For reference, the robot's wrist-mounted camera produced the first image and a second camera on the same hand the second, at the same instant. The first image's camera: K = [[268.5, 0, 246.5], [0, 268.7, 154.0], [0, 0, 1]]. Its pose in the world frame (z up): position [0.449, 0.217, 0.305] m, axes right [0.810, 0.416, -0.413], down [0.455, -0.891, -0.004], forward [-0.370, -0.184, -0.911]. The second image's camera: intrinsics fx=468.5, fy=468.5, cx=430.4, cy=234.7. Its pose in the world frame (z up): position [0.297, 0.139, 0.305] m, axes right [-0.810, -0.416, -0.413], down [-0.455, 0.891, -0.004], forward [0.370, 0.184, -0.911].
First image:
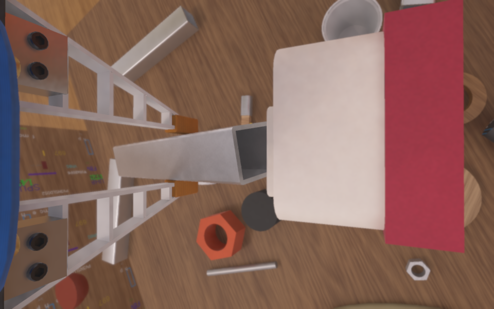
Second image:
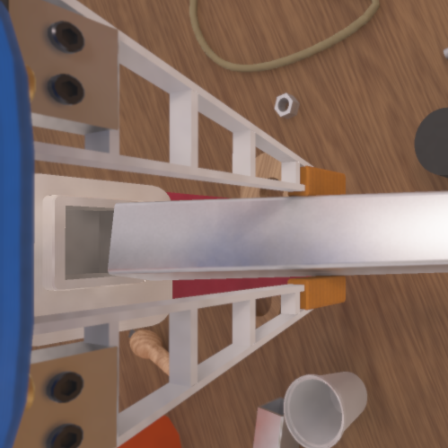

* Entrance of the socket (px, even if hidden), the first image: [280, 152]
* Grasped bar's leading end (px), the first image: [256, 151]
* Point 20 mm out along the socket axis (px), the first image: [227, 152]
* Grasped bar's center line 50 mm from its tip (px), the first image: [183, 155]
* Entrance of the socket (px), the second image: [104, 242]
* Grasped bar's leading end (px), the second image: [135, 243]
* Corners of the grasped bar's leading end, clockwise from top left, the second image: [115, 201], [160, 217], [154, 281], [107, 274]
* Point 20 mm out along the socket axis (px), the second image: [149, 242]
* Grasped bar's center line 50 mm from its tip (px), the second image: [305, 238]
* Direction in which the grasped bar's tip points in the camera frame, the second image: [-1.00, 0.03, 0.05]
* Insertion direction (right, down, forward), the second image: [-0.91, 0.00, 0.41]
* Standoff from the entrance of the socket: 0.97 cm
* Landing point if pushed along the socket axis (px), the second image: [114, 243]
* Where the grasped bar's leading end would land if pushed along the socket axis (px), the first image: [282, 151]

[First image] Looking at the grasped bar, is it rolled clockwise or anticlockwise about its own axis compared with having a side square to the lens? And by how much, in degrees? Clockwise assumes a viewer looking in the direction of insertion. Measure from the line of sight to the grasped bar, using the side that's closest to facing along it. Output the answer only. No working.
Clockwise, 7°

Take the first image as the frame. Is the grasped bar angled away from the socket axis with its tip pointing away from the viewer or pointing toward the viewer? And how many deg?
Toward, 22°

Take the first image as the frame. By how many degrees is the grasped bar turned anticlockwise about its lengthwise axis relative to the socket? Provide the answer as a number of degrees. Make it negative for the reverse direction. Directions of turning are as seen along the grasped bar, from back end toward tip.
-10

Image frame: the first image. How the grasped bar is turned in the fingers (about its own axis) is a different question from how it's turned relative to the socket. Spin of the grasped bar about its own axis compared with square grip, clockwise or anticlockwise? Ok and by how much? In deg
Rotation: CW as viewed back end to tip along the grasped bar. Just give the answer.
Clockwise, 10°

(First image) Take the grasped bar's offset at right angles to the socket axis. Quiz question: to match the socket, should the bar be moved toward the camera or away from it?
Toward it

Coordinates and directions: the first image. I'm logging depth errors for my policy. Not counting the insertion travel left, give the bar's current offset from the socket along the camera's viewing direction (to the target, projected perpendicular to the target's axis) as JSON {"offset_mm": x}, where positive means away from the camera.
{"offset_mm": 3.0}

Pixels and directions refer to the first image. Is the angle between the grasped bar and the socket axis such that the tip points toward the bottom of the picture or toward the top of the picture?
Up

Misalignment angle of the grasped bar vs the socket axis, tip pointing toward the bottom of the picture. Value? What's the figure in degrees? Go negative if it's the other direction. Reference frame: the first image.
-2

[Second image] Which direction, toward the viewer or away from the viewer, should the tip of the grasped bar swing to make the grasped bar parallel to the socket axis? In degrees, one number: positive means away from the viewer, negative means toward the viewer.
22

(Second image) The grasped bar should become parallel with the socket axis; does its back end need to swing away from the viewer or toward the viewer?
Toward
